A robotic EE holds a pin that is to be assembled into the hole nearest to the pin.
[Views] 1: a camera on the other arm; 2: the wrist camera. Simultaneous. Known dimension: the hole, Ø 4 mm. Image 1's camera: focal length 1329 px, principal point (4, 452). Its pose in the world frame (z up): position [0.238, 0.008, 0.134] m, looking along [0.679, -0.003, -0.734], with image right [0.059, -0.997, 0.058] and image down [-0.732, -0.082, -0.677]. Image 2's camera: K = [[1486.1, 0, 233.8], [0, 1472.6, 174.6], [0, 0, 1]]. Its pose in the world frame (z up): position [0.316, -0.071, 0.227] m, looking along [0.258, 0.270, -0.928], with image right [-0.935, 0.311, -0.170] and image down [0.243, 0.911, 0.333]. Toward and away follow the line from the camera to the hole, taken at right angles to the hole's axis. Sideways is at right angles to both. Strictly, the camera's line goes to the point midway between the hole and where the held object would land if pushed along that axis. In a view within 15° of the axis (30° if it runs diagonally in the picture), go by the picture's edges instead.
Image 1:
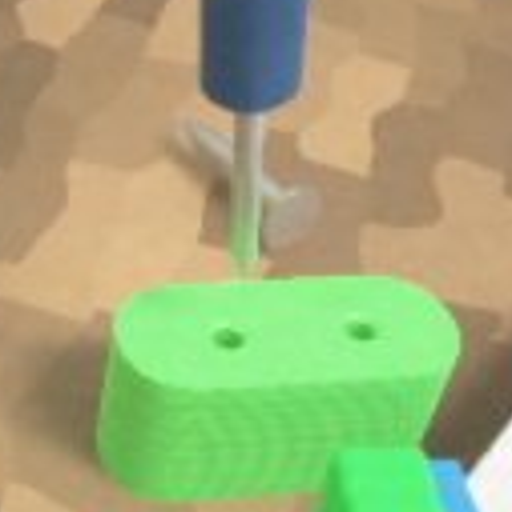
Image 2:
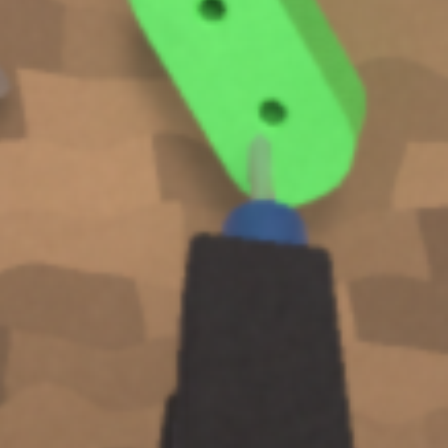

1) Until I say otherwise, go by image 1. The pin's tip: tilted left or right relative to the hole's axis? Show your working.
Tip at (243, 278)
30 mm back along its center line: (250, 80)
If it were straight, that would be at (297, 59)
The difference has a component of 40.4 px left
At about 9.63 px/mm, that's 40.4 / 9.63 = 4.2 mm
Its back end leans asin(4.2 / 30) = 8° that way, so its tip points right
Answer: Right
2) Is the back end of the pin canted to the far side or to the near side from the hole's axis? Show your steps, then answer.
Tip at (243, 278)
30 mm back along its center line: (250, 80)
If it were straight, that would be at (297, 59)
The difference has a component of 23.2 px to the near side
At about 4.95 px/mm, that's 23.2 / 4.95 = 4.7 mm
Its back end leans asin(4.7 / 30) = 9° that way, so its tip points to the far side
Answer: Near side
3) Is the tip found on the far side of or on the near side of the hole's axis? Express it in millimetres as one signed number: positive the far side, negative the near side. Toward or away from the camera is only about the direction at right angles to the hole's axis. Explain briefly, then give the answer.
Image 1: tip at (243, 278), hole at (228, 335)
Image 2: tip at (259, 133), hole at (271, 114)
Let g be the gap along the axis, d the offset away from image 1's camera, and s the offset to the right in image 1
s ≈ 0.1 mm
In image 1 it looks 7.2 mm out along the axis: 0.76 g + 0.65 d = 7.2
In image 2 it looks -0.3 mm across the axis (right is positive): -0.86 d - 0.51 s = -0.3
Solving: g = 9.2 mm, d = 0.3 mm
Answer: 0.3
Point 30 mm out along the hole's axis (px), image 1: (278, 135)
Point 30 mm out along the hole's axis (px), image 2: (237, 183)
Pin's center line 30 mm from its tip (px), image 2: (263, 236)
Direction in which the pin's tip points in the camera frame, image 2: [0.00, -0.45, 0.89]
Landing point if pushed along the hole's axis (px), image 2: (269, 114)
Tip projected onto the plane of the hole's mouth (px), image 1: (229, 333)
